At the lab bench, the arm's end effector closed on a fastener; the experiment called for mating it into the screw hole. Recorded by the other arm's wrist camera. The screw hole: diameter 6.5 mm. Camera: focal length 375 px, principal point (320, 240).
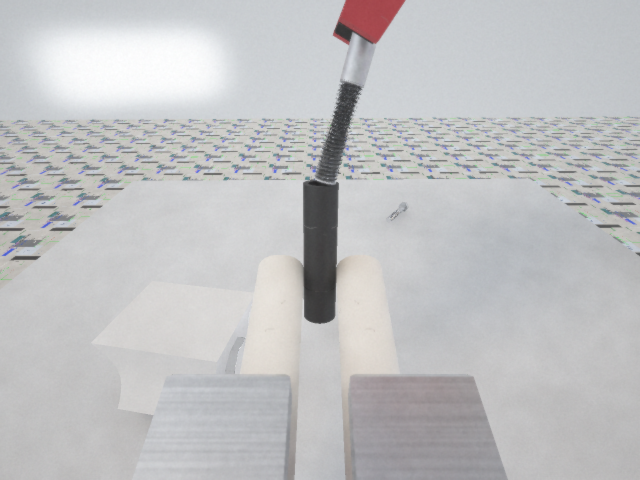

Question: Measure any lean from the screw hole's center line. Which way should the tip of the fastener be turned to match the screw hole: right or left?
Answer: Right
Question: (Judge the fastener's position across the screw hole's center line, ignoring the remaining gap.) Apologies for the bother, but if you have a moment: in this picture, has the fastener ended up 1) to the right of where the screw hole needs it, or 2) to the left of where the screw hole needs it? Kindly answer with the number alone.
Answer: 1
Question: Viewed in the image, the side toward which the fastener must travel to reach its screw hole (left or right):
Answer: Left
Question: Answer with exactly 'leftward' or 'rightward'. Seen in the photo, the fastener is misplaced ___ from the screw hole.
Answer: rightward
